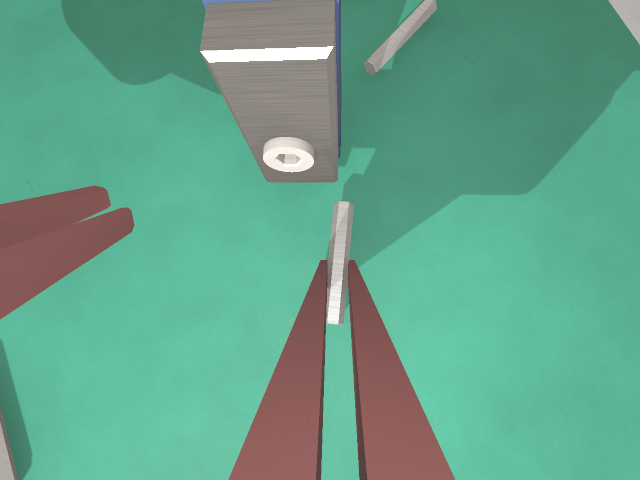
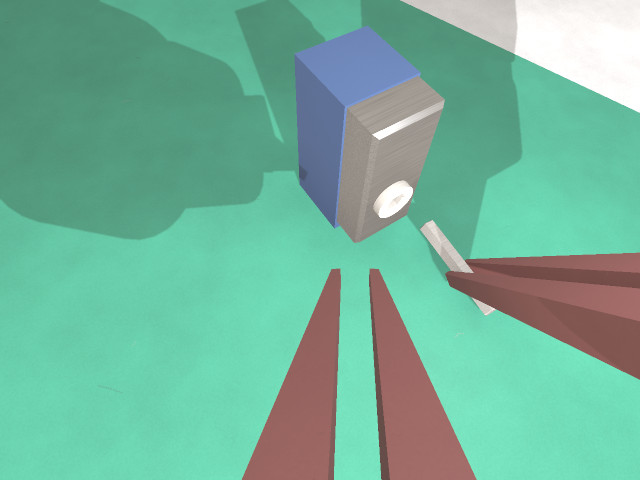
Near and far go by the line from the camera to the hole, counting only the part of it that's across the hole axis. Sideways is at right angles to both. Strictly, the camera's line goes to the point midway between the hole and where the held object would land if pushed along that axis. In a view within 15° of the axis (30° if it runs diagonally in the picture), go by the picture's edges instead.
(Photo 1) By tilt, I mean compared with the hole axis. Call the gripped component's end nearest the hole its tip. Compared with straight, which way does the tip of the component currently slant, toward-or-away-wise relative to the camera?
Toward the camera
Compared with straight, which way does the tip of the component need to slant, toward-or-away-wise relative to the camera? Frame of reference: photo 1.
Away from the camera
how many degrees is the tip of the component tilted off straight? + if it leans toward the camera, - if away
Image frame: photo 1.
+1.9°
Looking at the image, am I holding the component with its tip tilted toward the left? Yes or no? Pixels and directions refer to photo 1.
No
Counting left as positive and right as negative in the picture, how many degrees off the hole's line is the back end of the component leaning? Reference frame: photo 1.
4.3°
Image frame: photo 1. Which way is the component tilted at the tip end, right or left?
Right
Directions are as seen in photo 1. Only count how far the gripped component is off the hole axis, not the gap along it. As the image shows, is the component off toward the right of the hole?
Yes
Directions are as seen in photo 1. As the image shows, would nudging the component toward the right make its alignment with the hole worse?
Yes
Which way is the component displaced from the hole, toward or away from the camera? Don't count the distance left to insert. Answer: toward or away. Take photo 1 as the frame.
away
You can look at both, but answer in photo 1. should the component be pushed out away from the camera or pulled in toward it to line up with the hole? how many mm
pulled in toward the camera, 25.5 mm
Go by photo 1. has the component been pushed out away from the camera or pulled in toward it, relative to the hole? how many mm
pushed out away from the camera, 25.5 mm
